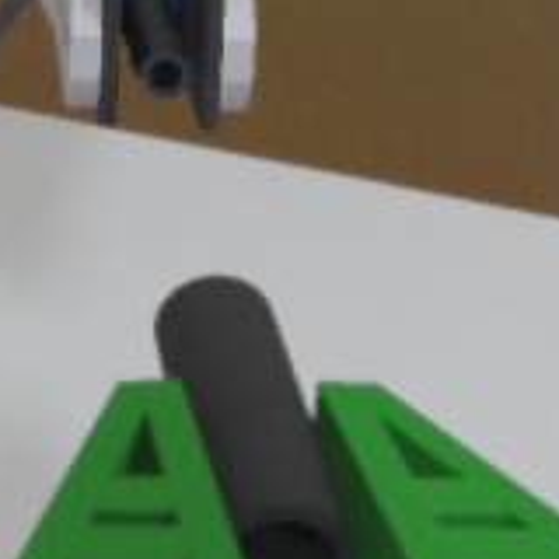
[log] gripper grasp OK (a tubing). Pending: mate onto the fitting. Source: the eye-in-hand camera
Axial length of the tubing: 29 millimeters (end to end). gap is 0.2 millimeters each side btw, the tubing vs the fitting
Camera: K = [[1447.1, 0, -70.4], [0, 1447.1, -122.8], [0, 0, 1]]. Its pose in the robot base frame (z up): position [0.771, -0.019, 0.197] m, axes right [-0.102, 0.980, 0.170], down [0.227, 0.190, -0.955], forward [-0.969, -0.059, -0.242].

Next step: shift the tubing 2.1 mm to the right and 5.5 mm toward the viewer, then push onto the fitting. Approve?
No. Swing the tubing's back end 5 degrees toward the viewer, pivoting on its leading end. Then make that move, and push it straight on.

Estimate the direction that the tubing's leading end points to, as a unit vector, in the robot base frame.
[-0.99, -0.10, 0.07]

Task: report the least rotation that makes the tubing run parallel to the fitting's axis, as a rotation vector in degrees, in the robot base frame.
[0, -4, -3]

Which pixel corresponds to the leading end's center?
[213, 325]

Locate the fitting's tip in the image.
[165, 75]

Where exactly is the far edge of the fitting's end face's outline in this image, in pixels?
[171, 97]

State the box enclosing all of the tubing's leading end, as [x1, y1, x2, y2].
[153, 273, 274, 376]

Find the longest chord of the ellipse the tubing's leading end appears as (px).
122 px

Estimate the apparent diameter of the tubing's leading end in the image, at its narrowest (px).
102 px

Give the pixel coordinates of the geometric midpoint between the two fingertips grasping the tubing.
[244, 416]

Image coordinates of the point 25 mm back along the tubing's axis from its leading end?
[269, 523]

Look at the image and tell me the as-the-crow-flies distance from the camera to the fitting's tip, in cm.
18.3 cm

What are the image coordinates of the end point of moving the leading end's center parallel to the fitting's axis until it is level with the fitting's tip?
[159, 119]

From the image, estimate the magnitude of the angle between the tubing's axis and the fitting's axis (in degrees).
5 degrees
